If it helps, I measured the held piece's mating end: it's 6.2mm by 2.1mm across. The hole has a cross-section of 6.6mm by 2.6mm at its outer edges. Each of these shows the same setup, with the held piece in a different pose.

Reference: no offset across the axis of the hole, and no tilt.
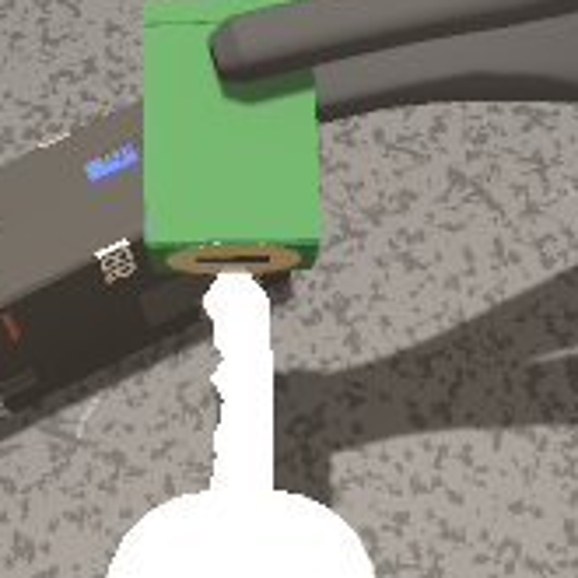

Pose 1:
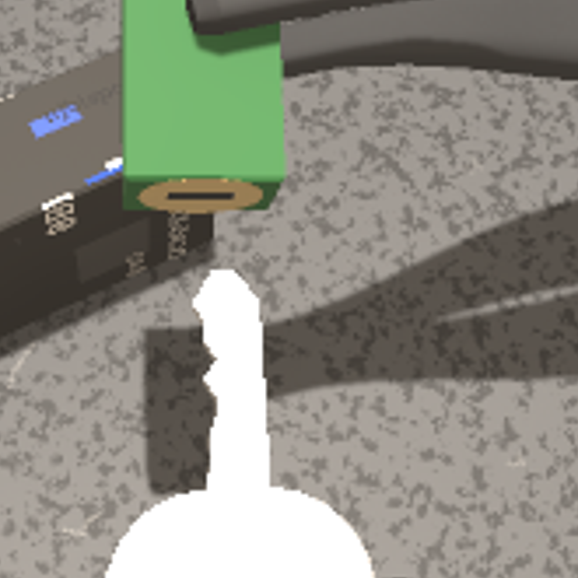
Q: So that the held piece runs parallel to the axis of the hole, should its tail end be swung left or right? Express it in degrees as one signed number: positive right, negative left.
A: -2

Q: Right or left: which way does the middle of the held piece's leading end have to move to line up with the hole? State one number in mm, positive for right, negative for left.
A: -1.8

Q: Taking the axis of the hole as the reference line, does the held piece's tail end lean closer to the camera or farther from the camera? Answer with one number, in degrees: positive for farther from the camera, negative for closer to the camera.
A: -3
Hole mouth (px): (200, 196)

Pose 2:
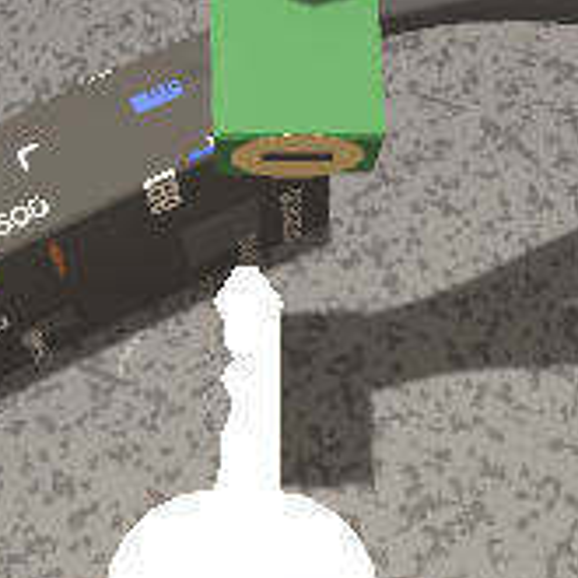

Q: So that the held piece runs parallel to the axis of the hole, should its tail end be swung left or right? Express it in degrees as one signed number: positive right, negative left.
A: 2

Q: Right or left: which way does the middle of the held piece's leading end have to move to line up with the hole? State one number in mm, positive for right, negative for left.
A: 4.9

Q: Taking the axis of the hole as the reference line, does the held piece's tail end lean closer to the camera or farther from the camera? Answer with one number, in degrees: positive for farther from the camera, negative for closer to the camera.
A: 0
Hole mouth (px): (297, 156)

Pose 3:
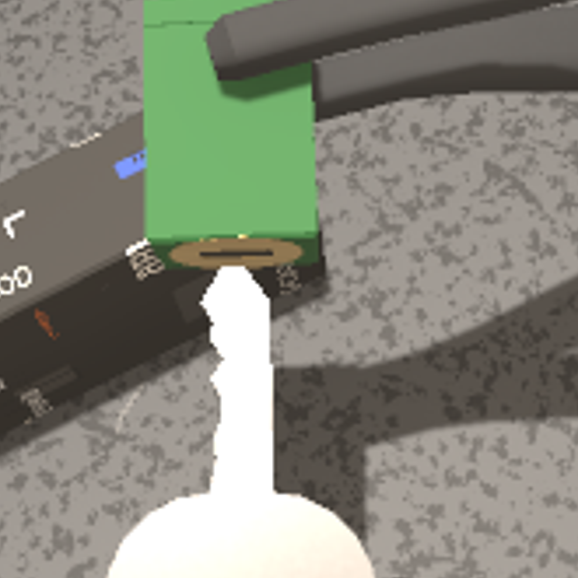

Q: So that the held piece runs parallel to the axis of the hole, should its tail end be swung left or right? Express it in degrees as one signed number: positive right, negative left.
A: 0

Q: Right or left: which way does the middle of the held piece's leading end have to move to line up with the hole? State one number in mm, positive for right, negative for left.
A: 0.3

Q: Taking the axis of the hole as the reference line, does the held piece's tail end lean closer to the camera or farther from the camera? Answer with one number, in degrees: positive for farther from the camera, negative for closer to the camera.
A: 2
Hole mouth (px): (236, 253)

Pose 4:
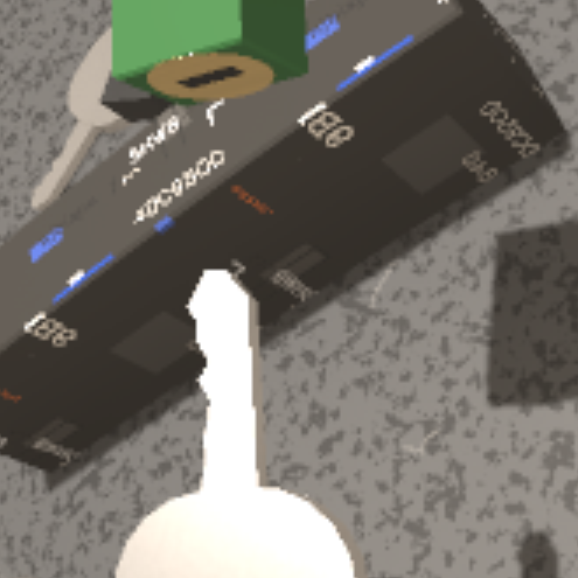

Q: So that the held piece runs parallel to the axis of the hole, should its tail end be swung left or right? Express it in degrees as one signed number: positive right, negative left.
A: -2

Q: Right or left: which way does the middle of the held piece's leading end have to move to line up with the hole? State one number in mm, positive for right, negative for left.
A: -0.4

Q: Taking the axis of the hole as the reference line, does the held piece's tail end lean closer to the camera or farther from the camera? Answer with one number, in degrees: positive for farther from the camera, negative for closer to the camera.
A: -3
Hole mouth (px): (210, 77)

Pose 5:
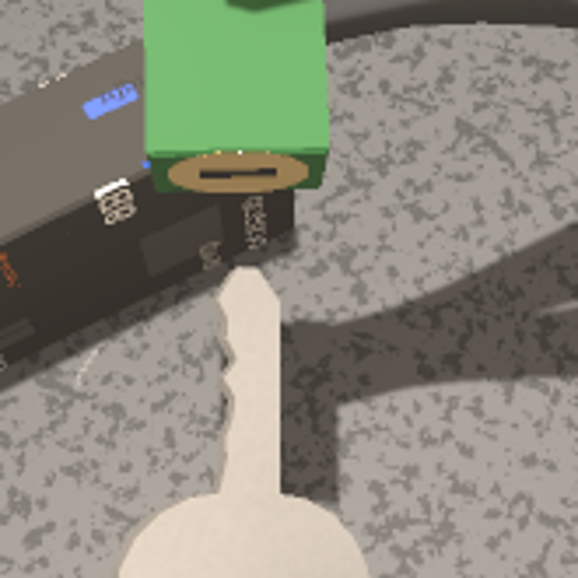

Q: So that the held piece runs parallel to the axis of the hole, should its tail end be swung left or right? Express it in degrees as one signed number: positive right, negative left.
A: 2

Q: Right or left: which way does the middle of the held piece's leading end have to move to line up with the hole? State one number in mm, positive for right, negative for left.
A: -0.3

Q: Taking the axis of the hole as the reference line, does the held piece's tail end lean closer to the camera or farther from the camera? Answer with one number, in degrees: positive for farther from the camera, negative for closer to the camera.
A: 2
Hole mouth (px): (238, 173)

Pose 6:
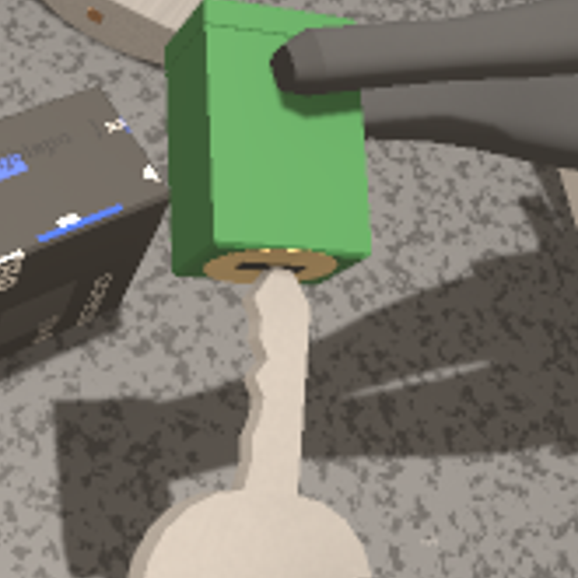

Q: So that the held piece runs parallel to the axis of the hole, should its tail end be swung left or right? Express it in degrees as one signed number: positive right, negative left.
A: 6

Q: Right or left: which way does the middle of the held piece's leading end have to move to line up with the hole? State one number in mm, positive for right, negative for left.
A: -0.6

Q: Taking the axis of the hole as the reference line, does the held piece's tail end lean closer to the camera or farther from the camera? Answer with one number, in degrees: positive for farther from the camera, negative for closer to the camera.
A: 3
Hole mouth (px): (270, 267)

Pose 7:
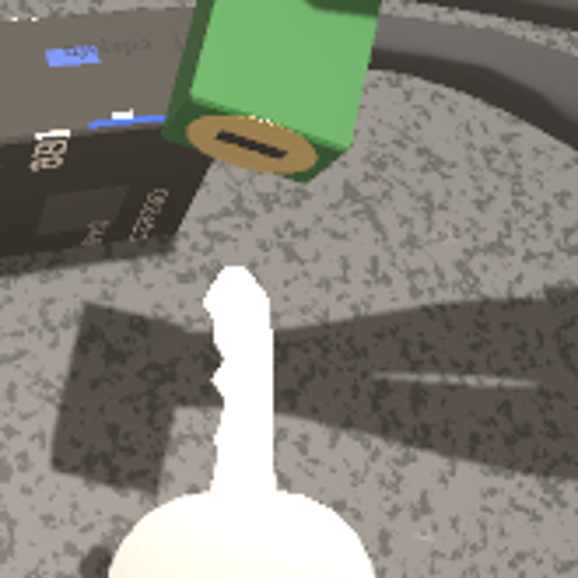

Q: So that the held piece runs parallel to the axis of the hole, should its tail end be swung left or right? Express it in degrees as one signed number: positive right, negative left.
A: -14

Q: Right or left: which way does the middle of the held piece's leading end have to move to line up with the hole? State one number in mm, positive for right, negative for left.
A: -1.1

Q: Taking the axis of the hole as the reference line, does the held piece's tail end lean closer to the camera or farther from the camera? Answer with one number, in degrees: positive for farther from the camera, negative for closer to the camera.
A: 4
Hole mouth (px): (251, 145)
